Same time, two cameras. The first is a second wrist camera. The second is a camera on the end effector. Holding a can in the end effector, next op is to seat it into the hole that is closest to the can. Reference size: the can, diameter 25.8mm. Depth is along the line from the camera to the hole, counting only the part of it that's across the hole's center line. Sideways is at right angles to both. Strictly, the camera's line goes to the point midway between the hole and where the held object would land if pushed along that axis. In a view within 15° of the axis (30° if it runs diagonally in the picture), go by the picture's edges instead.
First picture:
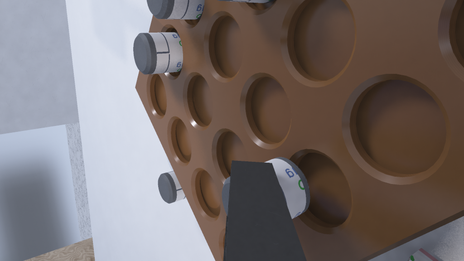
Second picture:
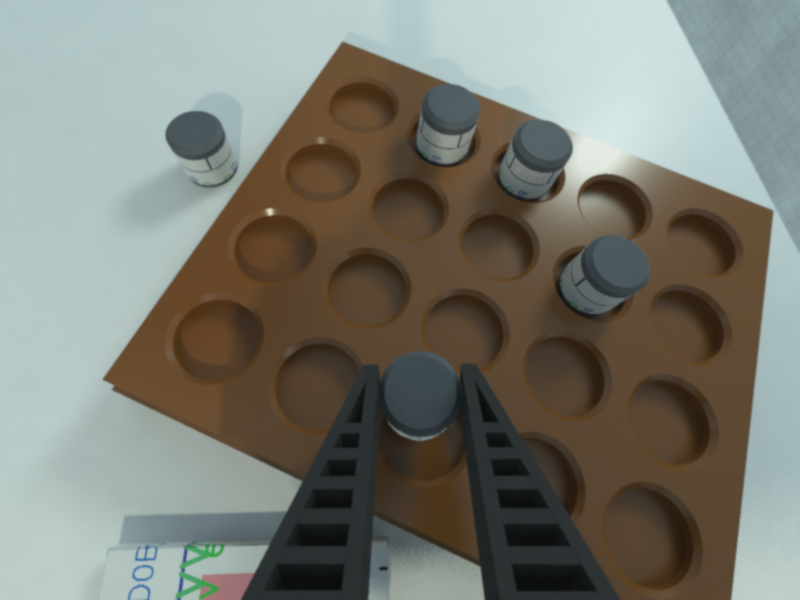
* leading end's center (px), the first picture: [291, 183]
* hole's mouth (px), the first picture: [315, 191]
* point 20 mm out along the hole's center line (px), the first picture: [280, 206]
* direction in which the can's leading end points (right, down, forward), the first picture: [0.82, -0.27, 0.51]
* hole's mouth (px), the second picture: [424, 433]
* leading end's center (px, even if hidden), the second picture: [418, 403]
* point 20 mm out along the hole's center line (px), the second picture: [433, 429]
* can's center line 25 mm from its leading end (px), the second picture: [420, 393]
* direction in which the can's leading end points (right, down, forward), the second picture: [0.03, 0.36, 0.93]
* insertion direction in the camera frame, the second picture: [-0.08, 0.36, 0.93]
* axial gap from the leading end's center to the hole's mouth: 3 mm
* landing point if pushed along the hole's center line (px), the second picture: [417, 405]
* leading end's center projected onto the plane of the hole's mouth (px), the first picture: [296, 181]

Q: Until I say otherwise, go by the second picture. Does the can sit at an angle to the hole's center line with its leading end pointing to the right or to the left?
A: right

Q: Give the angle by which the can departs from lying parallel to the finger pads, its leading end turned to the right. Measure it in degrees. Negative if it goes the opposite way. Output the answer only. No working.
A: 0.0

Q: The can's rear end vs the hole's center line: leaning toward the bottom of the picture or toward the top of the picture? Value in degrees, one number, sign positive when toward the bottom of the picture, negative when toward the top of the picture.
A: 0.0

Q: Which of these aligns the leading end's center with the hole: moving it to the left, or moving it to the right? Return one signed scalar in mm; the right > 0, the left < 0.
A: 2

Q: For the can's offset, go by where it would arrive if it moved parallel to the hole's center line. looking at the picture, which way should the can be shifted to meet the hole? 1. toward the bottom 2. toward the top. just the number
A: 1

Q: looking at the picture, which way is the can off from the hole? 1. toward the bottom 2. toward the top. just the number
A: 2

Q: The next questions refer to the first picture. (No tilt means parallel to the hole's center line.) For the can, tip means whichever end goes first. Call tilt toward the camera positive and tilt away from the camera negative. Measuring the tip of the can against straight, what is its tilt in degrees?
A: +4.9°

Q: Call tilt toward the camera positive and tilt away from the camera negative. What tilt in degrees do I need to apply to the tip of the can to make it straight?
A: -4.9°
